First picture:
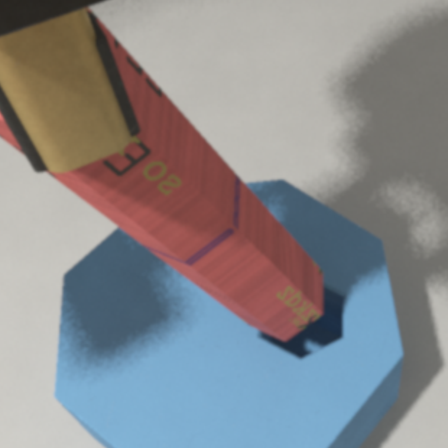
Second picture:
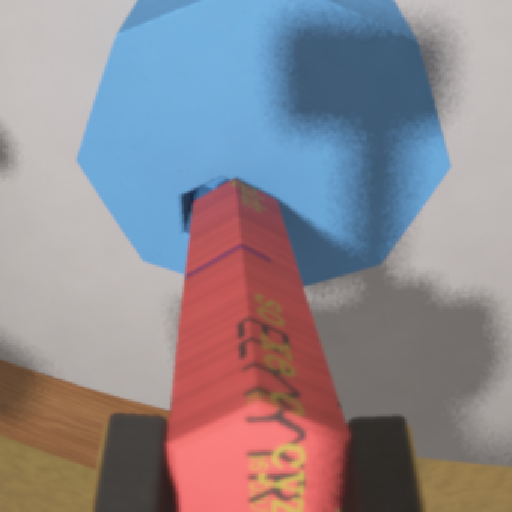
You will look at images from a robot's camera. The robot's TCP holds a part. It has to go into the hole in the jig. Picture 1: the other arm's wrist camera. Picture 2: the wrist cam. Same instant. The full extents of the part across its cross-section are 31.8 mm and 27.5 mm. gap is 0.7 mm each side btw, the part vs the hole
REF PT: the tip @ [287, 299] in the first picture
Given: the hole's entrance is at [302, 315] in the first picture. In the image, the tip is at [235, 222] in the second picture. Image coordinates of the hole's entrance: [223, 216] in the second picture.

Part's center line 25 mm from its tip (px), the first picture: [254, 269]
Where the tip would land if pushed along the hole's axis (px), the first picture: [289, 309]
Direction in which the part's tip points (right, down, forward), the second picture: [-0.11, -0.22, 0.97]

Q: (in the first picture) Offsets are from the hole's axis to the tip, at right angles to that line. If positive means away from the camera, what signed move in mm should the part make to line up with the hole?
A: -3.2 mm

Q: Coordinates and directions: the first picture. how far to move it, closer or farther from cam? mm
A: closer, 3.2 mm
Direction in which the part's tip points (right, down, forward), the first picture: [0.32, 0.34, 0.88]

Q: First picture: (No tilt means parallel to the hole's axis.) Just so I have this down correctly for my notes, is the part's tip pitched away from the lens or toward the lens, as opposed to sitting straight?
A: Away

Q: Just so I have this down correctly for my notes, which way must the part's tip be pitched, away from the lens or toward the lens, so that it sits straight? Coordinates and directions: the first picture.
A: Toward

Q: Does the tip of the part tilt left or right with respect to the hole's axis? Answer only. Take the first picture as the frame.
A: Right

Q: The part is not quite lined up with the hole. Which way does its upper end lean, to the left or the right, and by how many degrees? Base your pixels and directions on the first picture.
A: To the left, 20°
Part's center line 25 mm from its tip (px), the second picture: [237, 249]
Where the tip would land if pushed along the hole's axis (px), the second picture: [236, 210]
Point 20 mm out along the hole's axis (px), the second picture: [220, 255]
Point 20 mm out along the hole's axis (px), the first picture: [298, 284]

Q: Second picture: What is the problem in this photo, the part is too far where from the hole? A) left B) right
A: B

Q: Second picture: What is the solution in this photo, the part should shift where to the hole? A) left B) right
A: A
